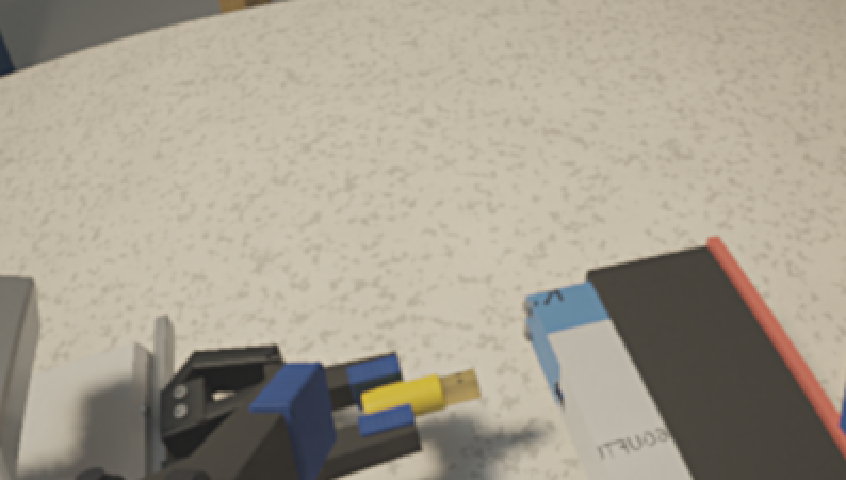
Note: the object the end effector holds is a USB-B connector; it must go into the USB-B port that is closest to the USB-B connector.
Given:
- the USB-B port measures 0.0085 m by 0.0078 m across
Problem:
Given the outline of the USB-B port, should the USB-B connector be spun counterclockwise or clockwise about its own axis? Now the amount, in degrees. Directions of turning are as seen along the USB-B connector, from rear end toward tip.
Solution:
Unclear from this view: probably between 46° clockwise and 5° clockwise. A closer look or another angle would help.
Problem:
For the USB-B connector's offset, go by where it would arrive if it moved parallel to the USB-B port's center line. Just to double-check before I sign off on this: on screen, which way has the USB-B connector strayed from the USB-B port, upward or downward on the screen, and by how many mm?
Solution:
Upward, 10.9 mm
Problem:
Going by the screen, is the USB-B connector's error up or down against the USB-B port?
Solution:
The error is up on the screen.
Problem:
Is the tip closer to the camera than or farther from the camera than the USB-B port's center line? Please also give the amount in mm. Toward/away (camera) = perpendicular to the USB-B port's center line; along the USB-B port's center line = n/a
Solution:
Hard to tell from this view: probably between 5.0 mm closer and 8.0 mm farther. I'd look again from closer, or from another side.
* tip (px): (477, 381)
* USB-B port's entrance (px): (559, 394)
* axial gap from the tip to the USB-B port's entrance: 24.3 mm
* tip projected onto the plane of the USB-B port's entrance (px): (547, 363)
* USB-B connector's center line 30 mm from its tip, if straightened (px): (388, 405)
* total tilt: 2°
